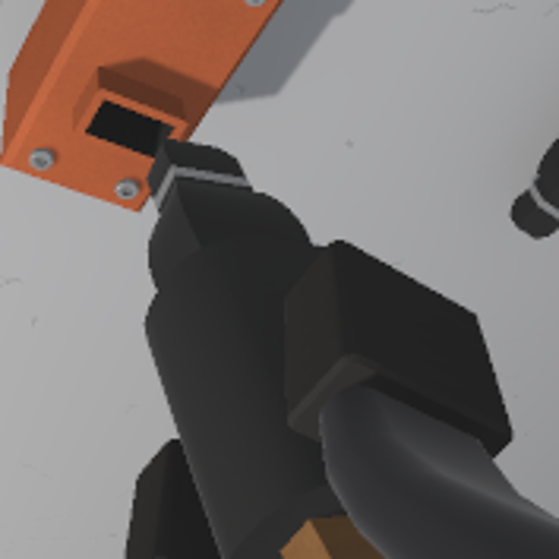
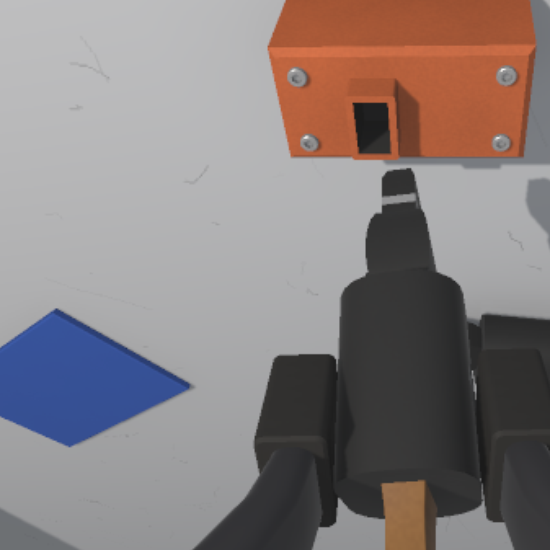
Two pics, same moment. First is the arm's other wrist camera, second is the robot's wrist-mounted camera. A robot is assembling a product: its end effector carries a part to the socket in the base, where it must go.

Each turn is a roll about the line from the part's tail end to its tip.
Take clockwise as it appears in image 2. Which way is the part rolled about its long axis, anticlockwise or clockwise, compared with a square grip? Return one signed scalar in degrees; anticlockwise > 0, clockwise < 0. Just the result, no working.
8
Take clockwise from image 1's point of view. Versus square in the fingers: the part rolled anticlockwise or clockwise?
Anticlockwise
